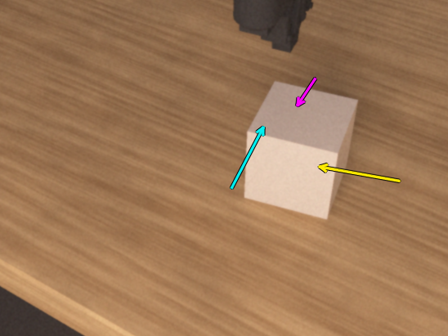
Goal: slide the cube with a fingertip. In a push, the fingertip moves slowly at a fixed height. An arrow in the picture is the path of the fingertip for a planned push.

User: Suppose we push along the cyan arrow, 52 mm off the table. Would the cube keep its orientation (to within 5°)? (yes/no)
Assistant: no

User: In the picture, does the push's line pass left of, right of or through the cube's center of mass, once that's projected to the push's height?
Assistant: Left of it

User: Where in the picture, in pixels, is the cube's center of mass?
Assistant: [300, 149]

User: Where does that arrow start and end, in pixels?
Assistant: From [231, 187] to [263, 127]
